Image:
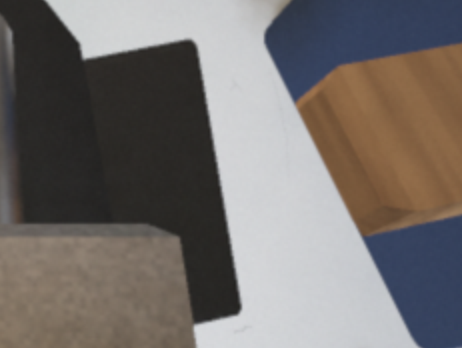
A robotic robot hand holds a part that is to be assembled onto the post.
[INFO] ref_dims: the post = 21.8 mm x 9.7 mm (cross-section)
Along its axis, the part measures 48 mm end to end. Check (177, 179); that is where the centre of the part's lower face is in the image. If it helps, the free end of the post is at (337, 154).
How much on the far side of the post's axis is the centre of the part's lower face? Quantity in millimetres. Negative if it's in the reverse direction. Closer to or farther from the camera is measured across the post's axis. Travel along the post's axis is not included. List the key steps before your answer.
Leading end at (177, 179), post at (337, 154)
Gap along the axis ≈ 26.0 mm
Pushed straight on, it lands at (357, 142)
Its miss has a component of 21.9 px closer to the camera
Scale that way ≈ 6.01 px/mm
Offset = 21.9 / 6.01 = 3.6 mm
Answer: -3.6
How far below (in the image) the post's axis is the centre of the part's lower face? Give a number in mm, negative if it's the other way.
-1.1
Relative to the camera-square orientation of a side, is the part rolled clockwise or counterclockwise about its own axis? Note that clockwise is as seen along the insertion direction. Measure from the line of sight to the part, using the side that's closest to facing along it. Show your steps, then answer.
Across its leading end, its midline runs from (155, 53) to (198, 301)
Square to the camera, that would run from (149, 56) to (205, 303)
So it's rolled about 6° clockwise
Answer: clockwise
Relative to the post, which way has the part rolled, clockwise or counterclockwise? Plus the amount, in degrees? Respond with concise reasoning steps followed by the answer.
Across its leading end, its midline runs from (155, 53) to (198, 301)
Matched to the post, that would run from (134, 72) to (225, 300)
So it's rolled about 24° clockwise
Answer: 24 degrees clockwise
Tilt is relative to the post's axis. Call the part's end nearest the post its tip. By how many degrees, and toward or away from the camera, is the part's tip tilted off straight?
4 degrees, toward the camera.
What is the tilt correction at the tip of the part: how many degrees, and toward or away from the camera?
4° away from the camera
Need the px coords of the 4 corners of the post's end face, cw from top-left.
(297, 109), (322, 88), (383, 205), (352, 221)
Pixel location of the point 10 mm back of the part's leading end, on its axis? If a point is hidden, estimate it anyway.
(101, 195)
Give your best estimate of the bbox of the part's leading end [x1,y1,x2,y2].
[122, 35, 245, 317]
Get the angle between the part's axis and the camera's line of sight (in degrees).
63
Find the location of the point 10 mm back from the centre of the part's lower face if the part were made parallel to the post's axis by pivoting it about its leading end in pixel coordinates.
(103, 193)
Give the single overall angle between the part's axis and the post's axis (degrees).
4
